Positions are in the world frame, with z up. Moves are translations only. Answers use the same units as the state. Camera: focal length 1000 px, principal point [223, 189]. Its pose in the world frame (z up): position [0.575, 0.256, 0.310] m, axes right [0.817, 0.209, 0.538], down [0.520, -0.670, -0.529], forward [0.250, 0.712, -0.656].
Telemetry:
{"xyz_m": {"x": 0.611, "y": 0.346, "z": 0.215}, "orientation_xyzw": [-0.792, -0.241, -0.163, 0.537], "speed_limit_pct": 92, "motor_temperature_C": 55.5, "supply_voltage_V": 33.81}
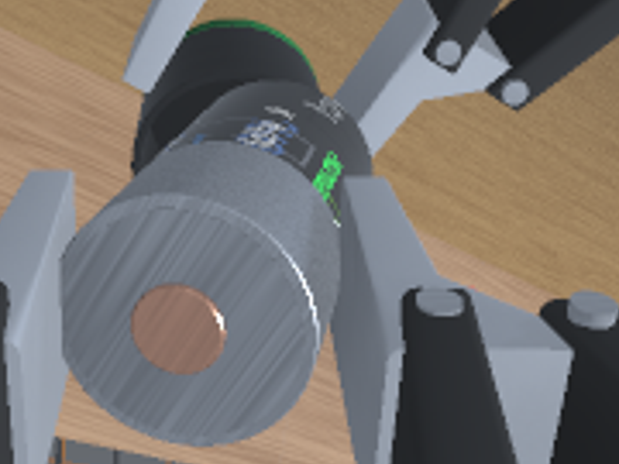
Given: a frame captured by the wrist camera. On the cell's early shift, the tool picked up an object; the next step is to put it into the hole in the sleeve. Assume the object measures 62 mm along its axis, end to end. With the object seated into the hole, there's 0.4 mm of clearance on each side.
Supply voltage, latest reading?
33.81 V

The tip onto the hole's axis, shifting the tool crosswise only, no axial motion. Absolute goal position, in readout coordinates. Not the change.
{"x": 0.606, "y": 0.344, "z": 0.210}
